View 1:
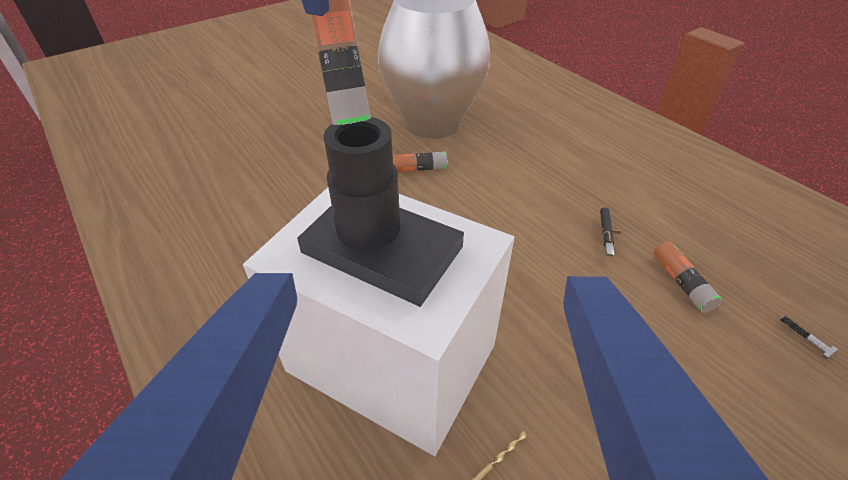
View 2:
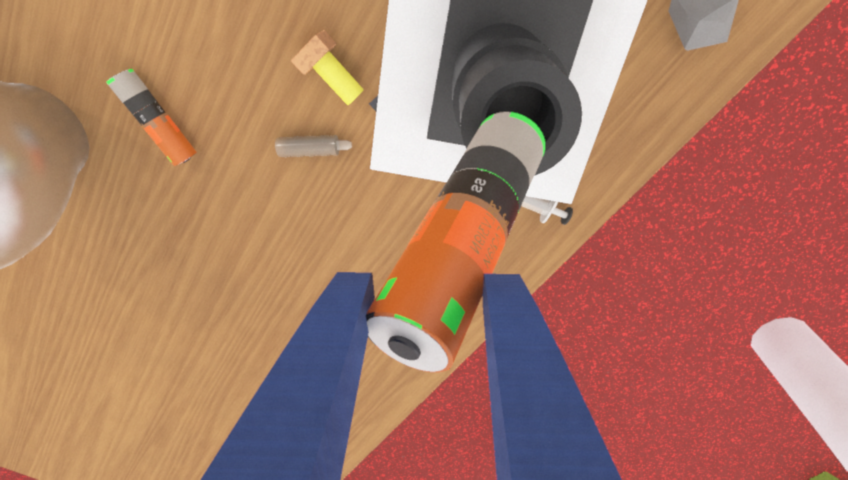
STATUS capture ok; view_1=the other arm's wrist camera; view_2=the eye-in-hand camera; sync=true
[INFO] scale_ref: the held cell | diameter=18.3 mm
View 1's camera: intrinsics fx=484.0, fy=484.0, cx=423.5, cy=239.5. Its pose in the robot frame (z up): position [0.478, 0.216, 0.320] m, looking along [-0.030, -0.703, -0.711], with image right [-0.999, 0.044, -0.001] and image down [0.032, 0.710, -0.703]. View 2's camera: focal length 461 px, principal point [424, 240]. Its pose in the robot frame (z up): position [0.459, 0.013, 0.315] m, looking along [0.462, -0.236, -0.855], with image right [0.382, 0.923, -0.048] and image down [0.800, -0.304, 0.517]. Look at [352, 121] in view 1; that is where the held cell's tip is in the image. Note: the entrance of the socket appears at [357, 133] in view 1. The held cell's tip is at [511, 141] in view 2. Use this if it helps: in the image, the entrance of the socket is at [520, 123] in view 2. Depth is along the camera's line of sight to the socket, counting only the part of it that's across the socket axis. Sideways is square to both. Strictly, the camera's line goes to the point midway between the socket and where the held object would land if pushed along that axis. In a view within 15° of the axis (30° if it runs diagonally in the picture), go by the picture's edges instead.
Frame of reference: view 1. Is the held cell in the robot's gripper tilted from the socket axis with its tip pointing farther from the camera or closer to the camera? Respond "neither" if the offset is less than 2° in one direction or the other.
closer

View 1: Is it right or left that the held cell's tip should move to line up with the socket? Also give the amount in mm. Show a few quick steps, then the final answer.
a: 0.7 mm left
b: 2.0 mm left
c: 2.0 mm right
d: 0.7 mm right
Tip at [352, 121], socket at [357, 133]
Gap along the axis ≈ 4.1 mm
Pushed straight in, it lands at [352, 129]
Its miss has a component of 4.1 px left
Scale that way ≈ 2.1 px/mm
Offset = 4.1 / 2.1 = 2.0 mm
Answer: c

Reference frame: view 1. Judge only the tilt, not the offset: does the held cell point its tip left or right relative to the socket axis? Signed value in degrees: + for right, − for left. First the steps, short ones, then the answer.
Tip at [352, 121]
50 mm back along its center line: [330, 7]
If it were straight, that would be at [338, 13]
The difference has a component of 8.7 px left
At about 2.39 px/mm, that's 8.7 / 2.39 = 3.6 mm
Its tail end leans asin(3.6 / 50) = 4° that way, so its tip points right
Answer: 4

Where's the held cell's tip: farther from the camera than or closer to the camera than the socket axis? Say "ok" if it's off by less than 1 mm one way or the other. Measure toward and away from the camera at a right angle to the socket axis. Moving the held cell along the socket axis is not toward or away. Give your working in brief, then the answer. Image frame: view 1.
View 1: tip at [352, 121], socket at [357, 133]
View 2: tip at [511, 141], socket at [520, 123]
Let g be the gap along the axis, d the offset away from view 1's camera, and s the offset to the right in view 1
s ≈ -2.0 mm
In view 1 it looks 5.7 mm out along the axis: 0.84 g + 0.54 d = 5.7
In view 2 it looks -4.2 mm across the axis (right is positive): -1.0 d - 0.02 s = -4.2
Solving: g = 4.1 mm, d = 4.2 mm
Answer: farther
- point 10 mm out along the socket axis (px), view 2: [526, 135]
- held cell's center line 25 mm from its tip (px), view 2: [479, 202]
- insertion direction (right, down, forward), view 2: [0.05, -0.52, 0.85]
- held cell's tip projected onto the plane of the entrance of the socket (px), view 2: [509, 136]
